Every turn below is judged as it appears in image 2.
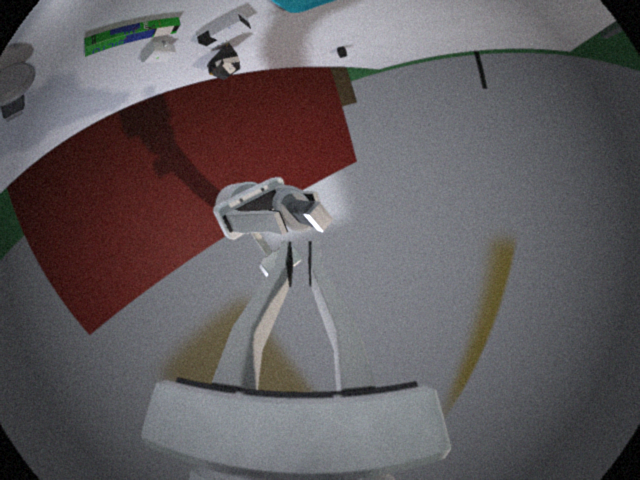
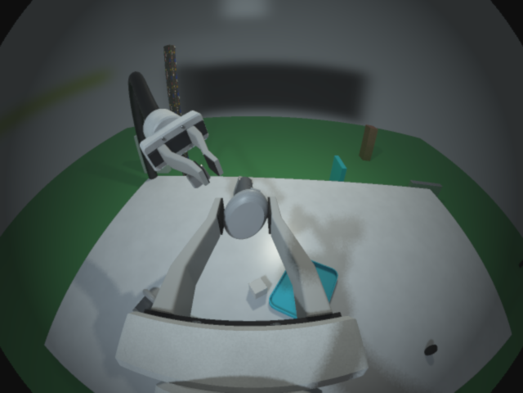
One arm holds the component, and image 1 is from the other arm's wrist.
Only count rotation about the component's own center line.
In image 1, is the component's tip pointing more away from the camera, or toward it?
Toward
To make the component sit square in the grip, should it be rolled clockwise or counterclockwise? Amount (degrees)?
Counterclockwise, 21.3 degrees
